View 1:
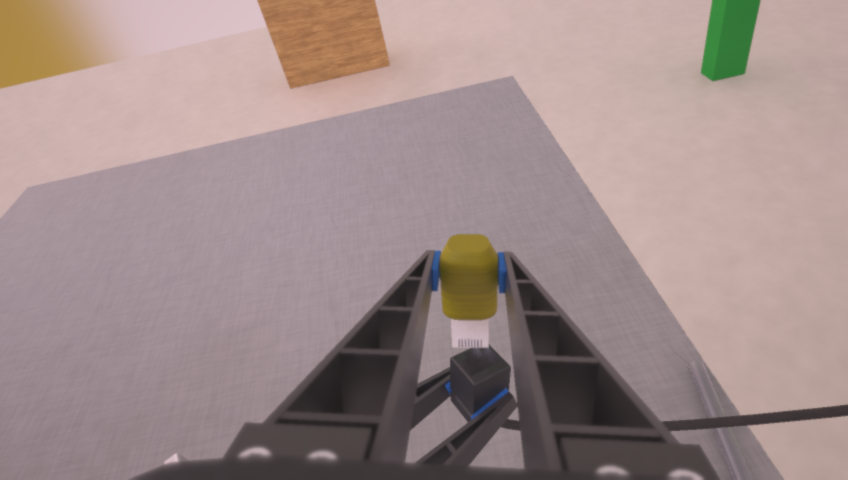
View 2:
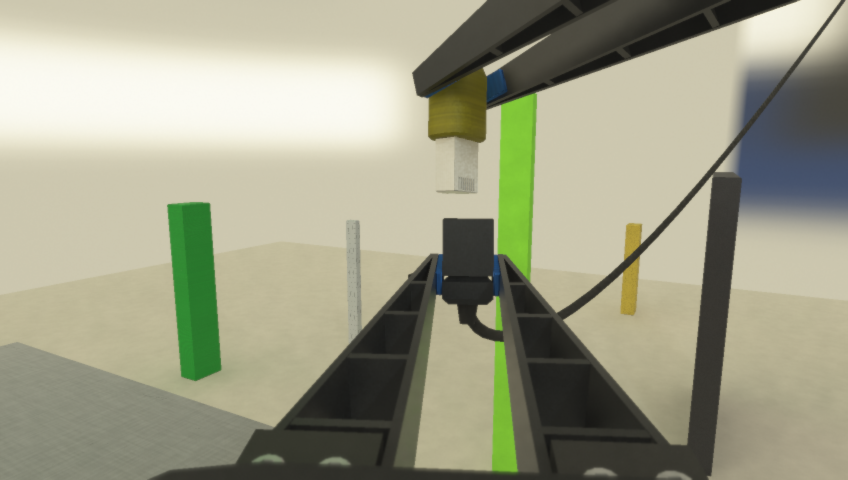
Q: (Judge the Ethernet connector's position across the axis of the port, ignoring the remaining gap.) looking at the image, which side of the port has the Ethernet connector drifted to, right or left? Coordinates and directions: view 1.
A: left
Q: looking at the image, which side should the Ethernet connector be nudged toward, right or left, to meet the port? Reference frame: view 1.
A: right
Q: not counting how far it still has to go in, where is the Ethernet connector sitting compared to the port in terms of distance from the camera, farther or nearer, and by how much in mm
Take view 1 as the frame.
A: farther, 2 mm
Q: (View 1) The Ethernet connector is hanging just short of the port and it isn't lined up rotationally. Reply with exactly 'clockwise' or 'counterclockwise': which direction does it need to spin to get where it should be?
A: counterclockwise
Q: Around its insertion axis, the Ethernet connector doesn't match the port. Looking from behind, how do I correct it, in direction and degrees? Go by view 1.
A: Counter-clockwise by 35.3°
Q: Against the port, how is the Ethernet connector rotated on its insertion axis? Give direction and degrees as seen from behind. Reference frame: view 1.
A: Clockwise 35.3°
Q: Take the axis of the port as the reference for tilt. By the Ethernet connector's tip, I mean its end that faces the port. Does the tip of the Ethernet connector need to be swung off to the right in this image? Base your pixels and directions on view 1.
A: No.
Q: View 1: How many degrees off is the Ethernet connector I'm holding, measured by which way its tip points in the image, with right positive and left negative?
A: 2.0°
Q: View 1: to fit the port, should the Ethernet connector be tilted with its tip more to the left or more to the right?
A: left
